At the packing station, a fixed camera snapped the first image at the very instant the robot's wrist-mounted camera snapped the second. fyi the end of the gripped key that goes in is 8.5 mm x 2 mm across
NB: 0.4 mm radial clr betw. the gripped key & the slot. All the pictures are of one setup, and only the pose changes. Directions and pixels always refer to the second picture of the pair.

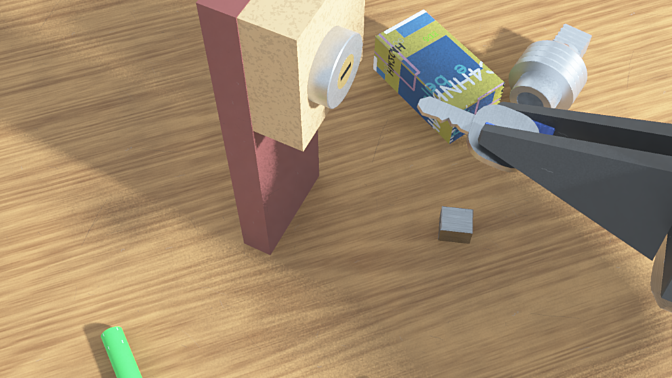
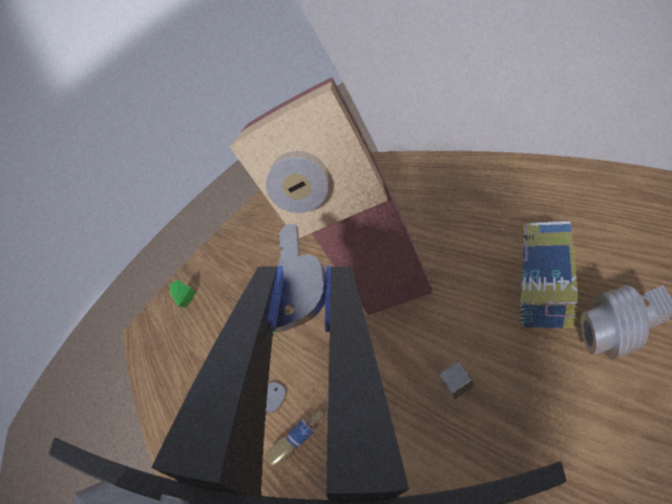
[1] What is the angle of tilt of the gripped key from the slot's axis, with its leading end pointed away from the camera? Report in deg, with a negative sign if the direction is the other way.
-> -3
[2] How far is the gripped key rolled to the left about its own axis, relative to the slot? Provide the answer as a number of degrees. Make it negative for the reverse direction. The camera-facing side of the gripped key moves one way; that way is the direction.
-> 2
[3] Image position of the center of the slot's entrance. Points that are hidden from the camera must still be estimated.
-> (296, 187)
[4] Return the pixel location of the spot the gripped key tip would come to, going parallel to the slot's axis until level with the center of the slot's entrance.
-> (296, 189)
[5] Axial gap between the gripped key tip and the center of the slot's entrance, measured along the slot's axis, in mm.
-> 31.6 mm

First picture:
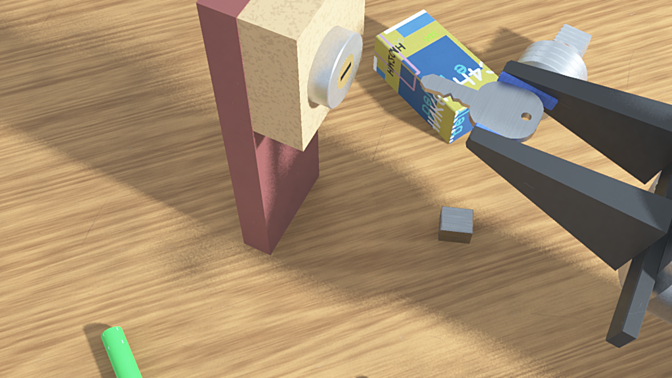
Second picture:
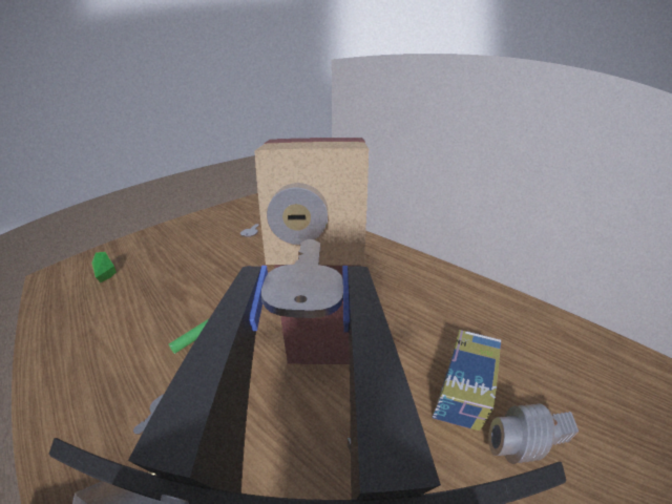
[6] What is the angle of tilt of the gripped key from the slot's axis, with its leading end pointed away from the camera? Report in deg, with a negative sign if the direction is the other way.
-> 0
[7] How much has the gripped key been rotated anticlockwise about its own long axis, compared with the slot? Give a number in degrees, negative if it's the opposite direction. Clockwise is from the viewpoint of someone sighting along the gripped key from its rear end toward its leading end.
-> -2
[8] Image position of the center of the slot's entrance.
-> (296, 217)
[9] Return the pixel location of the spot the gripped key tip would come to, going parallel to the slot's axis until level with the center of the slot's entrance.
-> (314, 216)
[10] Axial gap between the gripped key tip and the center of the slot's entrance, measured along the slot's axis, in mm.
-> 28.4 mm
